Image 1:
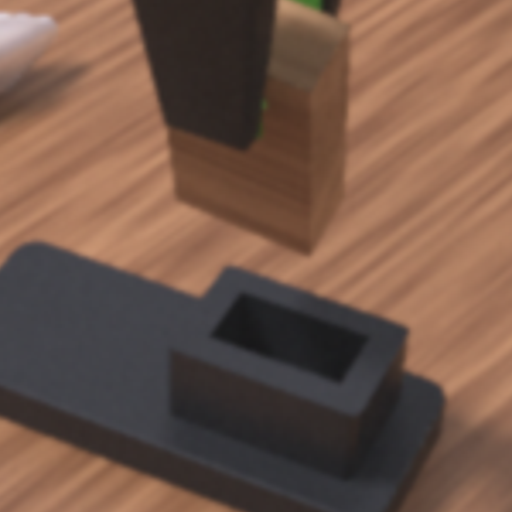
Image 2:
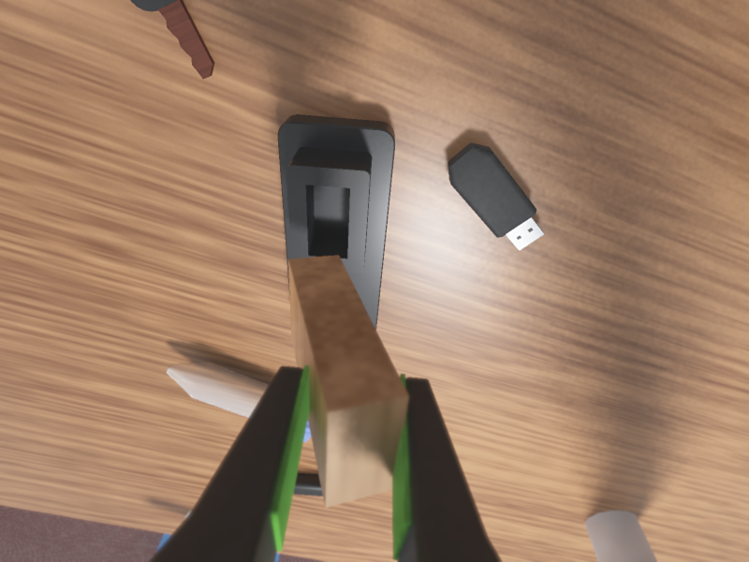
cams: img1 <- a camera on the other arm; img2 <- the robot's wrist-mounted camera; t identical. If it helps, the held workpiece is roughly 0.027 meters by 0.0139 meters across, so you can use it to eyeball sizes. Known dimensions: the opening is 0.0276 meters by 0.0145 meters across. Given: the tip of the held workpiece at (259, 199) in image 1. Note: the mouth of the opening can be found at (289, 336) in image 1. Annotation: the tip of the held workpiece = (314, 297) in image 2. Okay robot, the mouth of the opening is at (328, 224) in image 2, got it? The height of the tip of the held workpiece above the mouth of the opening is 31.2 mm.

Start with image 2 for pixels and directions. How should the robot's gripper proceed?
Swing the held workpiece's rear end 17° left and 10° away from the camera, pivoting on its tip. Shift the held workpiece 1.7 mm left and 7.3 mm toward the camera. Then push it straight in.
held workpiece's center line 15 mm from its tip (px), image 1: (257, 154)
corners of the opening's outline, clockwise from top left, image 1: (241, 291), (370, 336), (340, 385), (208, 336)
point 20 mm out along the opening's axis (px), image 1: (294, 258)
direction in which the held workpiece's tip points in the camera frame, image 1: [0.02, 0.44, 0.90]
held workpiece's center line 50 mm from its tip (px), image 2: (361, 446)
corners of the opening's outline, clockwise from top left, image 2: (305, 184), (350, 188), (347, 258), (308, 255)
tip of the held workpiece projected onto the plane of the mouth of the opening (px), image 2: (328, 242)
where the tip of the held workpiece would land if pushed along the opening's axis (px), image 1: (254, 324)

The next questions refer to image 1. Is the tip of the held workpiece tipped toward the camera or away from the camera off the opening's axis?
away

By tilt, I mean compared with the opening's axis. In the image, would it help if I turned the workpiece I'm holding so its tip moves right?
No
